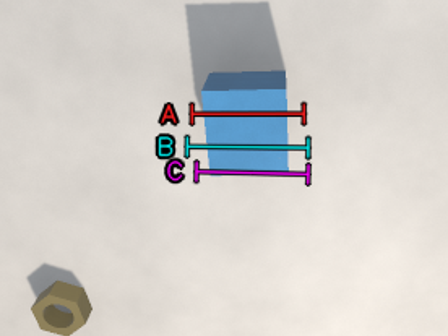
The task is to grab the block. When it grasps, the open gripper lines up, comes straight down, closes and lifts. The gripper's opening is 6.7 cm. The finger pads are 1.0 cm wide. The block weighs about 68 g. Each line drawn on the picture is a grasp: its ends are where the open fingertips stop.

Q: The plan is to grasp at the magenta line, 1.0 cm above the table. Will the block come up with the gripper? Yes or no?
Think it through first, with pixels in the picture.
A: Open fingertips: (196, 171) and (308, 174)
Way in: clear.
Between the pads: nothing. They close 0.5 cm to the side of it.
Answer: No
